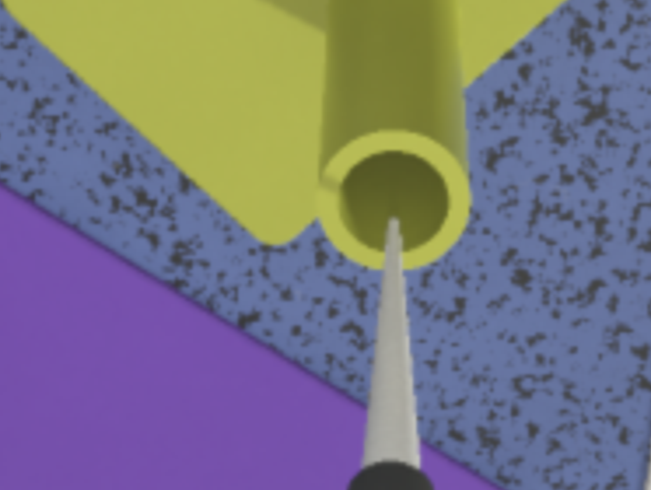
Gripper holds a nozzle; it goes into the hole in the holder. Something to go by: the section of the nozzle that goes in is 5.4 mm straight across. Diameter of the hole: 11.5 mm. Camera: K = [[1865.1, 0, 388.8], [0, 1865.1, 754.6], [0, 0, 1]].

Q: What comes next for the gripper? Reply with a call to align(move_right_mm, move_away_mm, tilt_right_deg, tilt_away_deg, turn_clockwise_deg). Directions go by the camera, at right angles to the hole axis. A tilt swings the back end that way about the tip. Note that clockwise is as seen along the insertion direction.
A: align(0.0, -1.5, 0, 0, 0)

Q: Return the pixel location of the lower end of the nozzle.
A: [393, 223]

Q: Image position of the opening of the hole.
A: [393, 202]

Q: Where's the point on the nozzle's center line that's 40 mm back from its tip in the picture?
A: [391, 454]

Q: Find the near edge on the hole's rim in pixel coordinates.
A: [393, 150]

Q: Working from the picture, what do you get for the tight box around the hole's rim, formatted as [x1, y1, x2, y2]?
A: [337, 150, 449, 252]

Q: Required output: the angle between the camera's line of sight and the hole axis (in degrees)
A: 29°

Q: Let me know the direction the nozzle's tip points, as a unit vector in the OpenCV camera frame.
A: [0.01, -0.71, 0.70]

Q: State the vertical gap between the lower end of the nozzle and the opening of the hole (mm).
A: 1 mm

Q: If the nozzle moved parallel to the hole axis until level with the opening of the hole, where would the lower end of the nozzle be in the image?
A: [393, 216]
